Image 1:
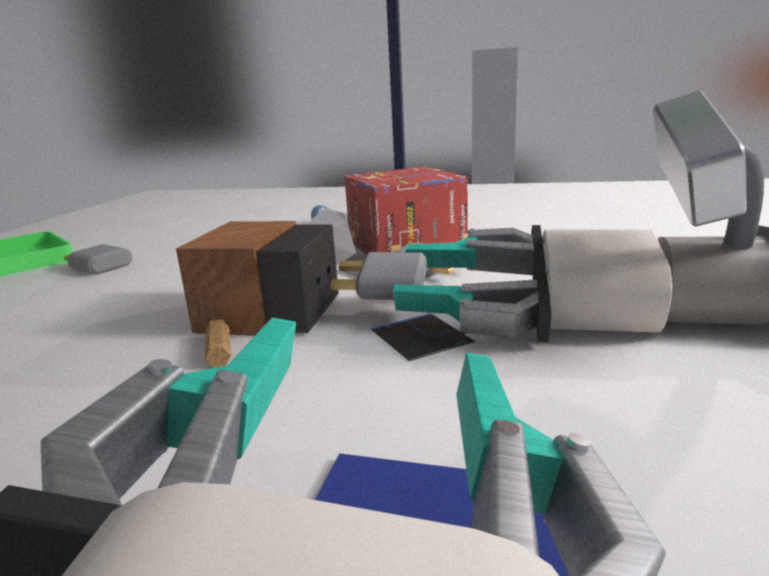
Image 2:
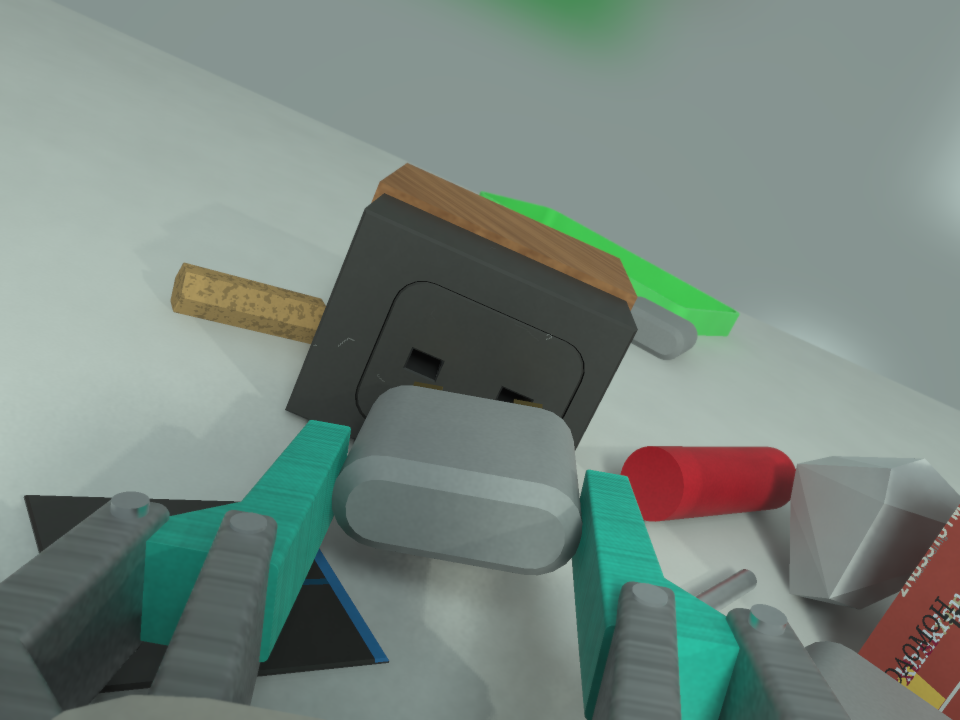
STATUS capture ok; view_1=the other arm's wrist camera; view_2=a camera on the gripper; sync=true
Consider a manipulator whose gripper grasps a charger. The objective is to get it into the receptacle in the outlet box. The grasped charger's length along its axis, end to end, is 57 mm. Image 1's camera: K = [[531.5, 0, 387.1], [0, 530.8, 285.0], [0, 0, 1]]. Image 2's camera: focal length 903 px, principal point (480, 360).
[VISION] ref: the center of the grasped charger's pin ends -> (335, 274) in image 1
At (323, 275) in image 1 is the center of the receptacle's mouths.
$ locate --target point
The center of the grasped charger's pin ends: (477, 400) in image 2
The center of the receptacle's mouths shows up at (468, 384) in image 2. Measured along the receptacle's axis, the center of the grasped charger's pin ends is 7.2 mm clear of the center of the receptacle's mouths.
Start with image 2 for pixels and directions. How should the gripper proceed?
Roll the charger 14° clockwise, as seen from its tail end. Move the charger 3 mm to the left and 1 mm nearer to the camera. Then guide it straight in.
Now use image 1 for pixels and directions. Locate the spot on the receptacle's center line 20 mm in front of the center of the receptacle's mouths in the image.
(353, 276)
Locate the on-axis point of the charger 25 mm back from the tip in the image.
(373, 275)
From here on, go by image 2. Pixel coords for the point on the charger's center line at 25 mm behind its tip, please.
(469, 445)
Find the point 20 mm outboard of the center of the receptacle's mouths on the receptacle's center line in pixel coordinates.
(461, 416)
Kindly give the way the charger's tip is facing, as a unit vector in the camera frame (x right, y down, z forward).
[0.06, -0.30, 0.95]
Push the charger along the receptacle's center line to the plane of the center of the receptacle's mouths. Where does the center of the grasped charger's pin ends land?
(479, 389)
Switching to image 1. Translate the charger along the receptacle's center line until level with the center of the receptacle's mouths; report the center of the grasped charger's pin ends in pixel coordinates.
(325, 274)
